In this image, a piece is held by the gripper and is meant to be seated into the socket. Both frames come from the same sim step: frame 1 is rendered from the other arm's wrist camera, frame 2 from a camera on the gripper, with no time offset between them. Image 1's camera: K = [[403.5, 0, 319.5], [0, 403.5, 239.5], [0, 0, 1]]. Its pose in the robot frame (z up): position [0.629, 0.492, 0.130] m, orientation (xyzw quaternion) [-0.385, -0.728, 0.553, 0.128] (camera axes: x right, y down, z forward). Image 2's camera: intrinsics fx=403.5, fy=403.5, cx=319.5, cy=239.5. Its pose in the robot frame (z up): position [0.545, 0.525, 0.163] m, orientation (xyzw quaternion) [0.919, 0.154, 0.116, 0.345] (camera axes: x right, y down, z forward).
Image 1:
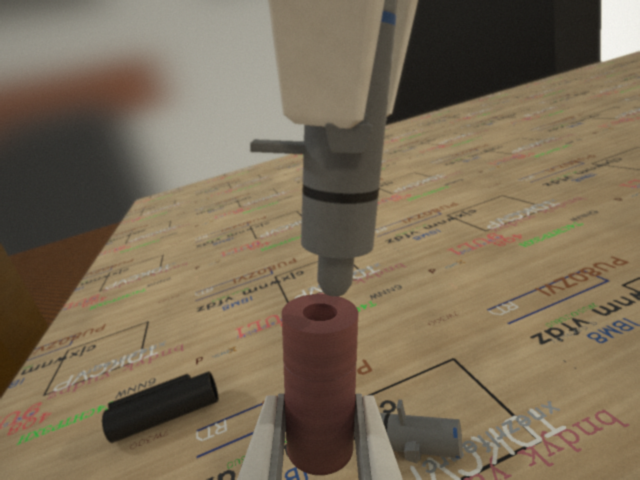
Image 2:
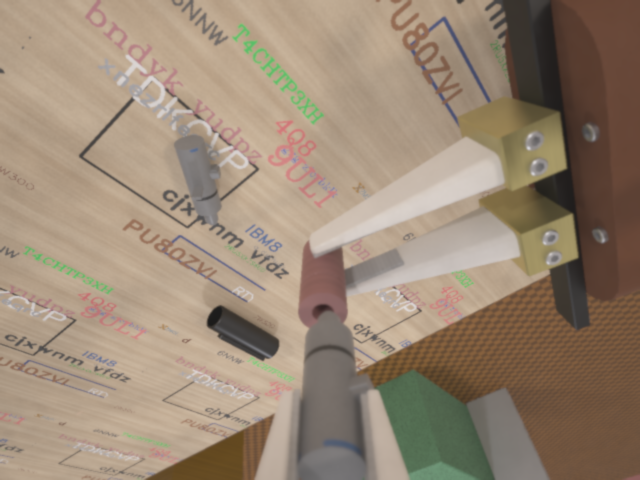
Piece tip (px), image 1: (334, 290)
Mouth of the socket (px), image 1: (320, 311)
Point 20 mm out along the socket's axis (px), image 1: (320, 210)
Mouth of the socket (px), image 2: (322, 312)
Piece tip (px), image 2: (328, 317)
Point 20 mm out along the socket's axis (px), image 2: (323, 365)
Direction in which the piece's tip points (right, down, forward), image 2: [0.01, -0.46, 0.89]
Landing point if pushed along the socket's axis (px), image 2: (328, 303)
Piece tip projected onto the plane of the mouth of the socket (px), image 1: (333, 319)
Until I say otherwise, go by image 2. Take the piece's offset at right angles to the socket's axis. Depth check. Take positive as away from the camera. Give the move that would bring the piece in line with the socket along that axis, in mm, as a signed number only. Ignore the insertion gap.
+3.4
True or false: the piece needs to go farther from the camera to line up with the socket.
True
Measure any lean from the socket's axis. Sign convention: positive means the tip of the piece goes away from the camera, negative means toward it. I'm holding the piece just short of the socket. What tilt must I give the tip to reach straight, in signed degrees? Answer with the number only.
-3
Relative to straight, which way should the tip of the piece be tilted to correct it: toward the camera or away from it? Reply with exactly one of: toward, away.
toward
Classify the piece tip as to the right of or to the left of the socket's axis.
Right
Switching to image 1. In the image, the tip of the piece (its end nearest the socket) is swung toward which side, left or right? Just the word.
left
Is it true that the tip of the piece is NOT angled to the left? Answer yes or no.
no
